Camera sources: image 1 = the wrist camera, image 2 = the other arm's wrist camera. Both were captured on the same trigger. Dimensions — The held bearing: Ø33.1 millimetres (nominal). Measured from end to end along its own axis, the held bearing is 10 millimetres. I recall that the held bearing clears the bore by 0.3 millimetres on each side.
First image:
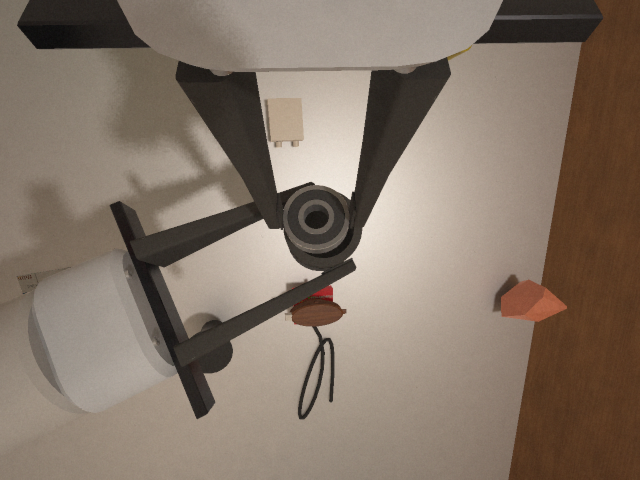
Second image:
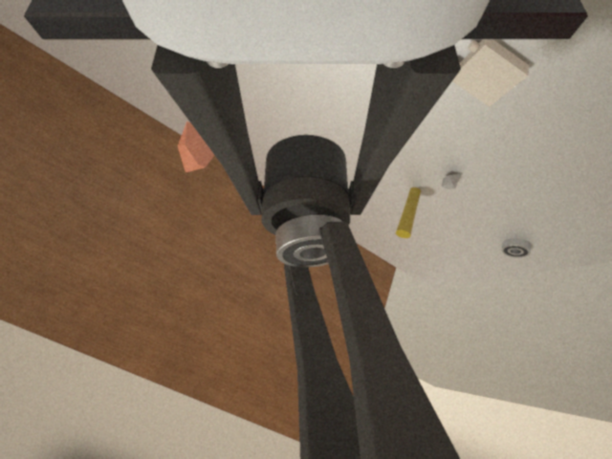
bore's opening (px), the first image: [323, 227]
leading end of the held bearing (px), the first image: [316, 222]
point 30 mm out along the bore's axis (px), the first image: [326, 213]
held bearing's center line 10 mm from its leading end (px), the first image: [316, 216]
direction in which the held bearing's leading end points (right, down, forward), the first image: [0.03, 0.23, 0.97]
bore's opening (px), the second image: [305, 222]
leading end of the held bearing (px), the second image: [311, 233]
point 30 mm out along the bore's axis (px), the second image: [305, 282]
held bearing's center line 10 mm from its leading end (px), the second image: [313, 253]
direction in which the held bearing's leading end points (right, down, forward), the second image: [-0.09, -0.88, 0.48]
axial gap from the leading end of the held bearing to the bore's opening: 7.2 mm
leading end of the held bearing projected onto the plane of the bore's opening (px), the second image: [311, 220]
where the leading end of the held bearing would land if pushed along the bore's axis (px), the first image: [316, 225]

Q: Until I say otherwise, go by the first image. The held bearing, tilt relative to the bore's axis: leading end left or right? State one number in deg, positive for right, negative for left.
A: 4

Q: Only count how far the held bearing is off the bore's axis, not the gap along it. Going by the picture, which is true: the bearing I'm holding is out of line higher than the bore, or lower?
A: higher

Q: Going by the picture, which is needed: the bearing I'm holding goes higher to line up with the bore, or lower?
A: lower

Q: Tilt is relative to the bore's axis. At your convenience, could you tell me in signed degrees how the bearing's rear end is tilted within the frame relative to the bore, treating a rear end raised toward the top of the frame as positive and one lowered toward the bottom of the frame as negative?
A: +4°

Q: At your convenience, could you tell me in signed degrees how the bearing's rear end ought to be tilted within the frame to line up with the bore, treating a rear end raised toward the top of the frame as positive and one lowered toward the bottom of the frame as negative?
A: -4°

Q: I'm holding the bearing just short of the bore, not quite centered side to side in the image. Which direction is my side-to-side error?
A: Leftward.

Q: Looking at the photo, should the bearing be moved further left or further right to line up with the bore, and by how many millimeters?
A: Further right, 3.5 mm
